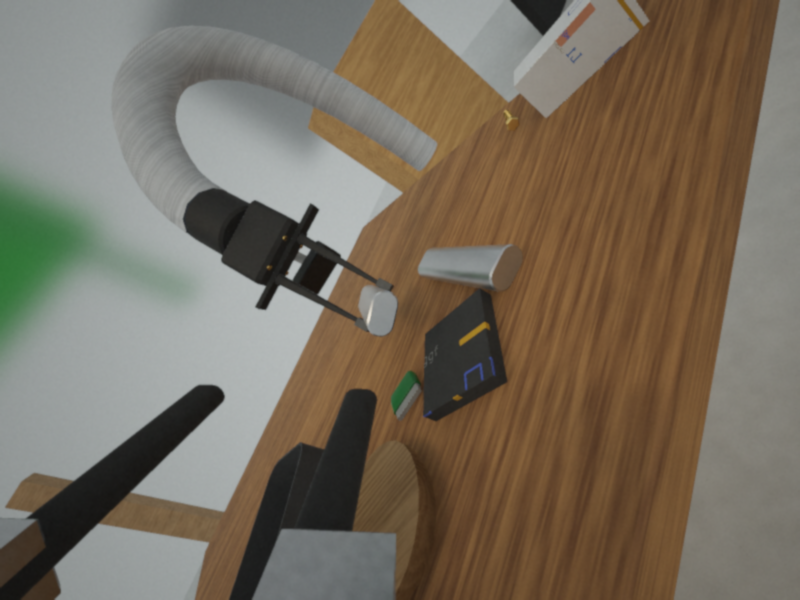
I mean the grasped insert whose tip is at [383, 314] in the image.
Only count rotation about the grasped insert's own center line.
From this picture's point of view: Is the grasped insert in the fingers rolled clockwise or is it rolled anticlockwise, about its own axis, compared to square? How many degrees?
15° anticlockwise

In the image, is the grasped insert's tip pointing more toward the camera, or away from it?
toward

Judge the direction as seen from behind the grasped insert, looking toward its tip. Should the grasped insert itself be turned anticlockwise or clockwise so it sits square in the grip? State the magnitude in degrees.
15° anticlockwise
